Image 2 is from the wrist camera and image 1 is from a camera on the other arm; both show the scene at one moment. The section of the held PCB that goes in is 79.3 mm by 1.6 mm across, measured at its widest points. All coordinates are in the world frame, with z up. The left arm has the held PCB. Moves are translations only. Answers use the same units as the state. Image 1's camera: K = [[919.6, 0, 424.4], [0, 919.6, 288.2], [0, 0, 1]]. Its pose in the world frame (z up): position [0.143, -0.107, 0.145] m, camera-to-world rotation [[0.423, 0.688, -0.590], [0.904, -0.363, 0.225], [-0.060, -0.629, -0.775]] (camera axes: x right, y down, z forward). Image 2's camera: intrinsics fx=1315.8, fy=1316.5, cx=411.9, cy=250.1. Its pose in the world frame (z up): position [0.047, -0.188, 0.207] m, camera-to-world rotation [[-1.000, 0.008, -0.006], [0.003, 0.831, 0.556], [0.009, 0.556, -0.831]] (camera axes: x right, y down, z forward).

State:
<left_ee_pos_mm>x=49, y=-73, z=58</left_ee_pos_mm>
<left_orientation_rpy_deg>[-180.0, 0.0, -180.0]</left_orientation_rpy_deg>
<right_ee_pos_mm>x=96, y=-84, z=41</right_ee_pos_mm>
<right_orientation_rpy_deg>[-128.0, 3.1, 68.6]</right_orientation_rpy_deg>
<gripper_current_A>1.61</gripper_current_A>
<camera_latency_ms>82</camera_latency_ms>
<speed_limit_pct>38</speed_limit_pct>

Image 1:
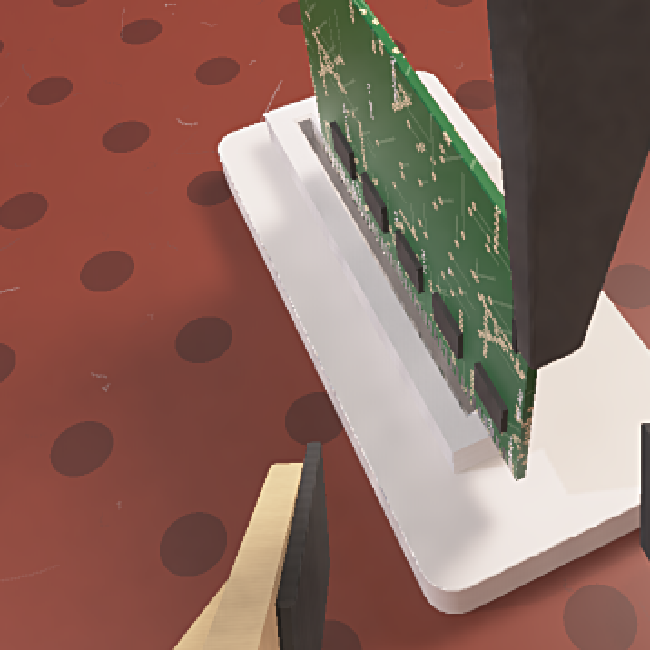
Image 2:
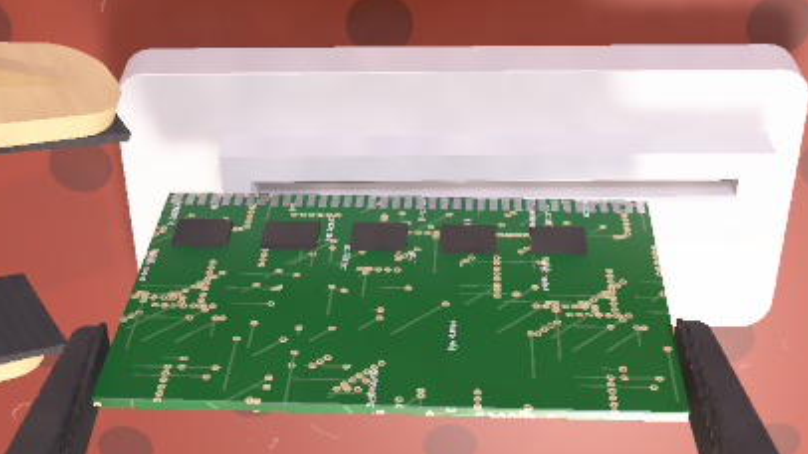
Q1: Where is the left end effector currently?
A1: x=49, y=-73, z=58
